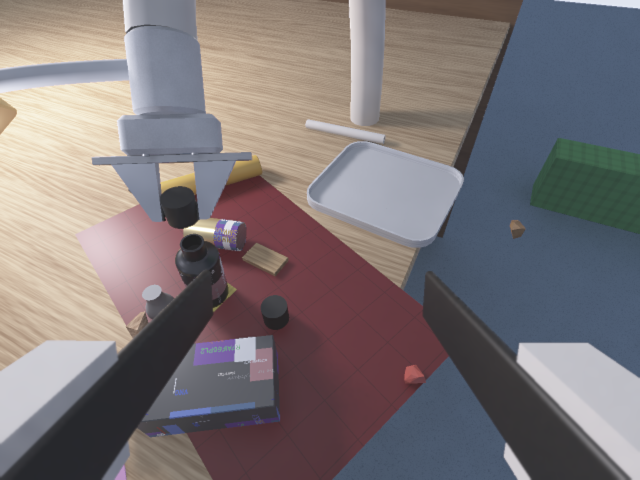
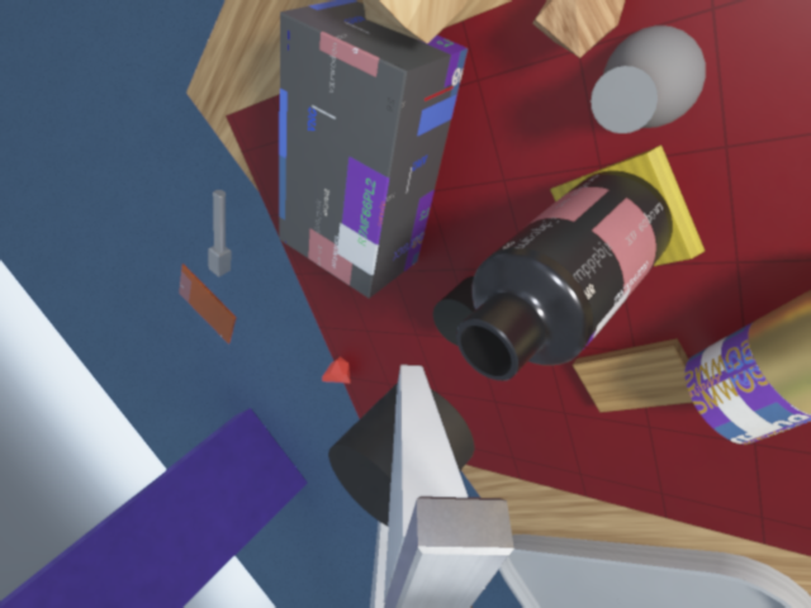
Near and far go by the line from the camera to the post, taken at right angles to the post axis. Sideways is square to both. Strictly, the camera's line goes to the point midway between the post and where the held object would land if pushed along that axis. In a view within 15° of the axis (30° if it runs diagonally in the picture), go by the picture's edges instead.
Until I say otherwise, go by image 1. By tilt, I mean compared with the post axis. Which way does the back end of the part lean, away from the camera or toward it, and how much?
Away from the camera, 2 degrees.
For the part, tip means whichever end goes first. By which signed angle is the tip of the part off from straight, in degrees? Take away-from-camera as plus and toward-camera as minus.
-2°
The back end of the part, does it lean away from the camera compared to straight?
Yes
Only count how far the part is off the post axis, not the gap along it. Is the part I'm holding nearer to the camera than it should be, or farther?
It's farther than it should be.
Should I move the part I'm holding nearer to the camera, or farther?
I should move it nearer.
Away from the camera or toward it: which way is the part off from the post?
away
